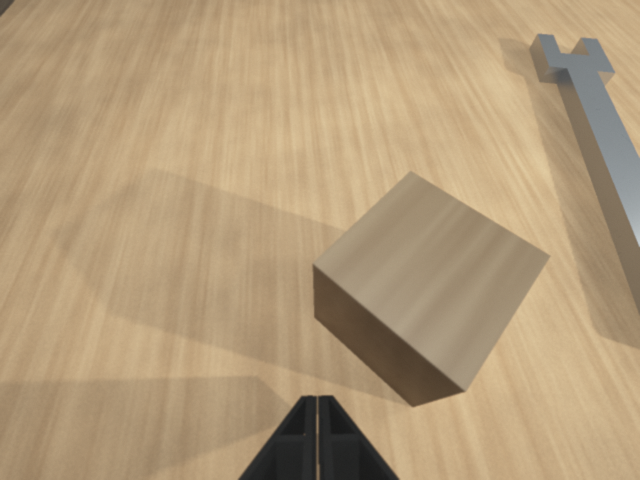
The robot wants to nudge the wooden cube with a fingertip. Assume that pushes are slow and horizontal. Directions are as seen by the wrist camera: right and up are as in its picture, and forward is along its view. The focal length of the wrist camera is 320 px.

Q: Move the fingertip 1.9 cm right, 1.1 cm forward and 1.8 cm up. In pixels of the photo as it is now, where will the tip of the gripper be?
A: [373, 340]

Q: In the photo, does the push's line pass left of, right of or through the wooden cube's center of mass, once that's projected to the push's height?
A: Through it

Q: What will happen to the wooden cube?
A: It slides along with almost no turn.
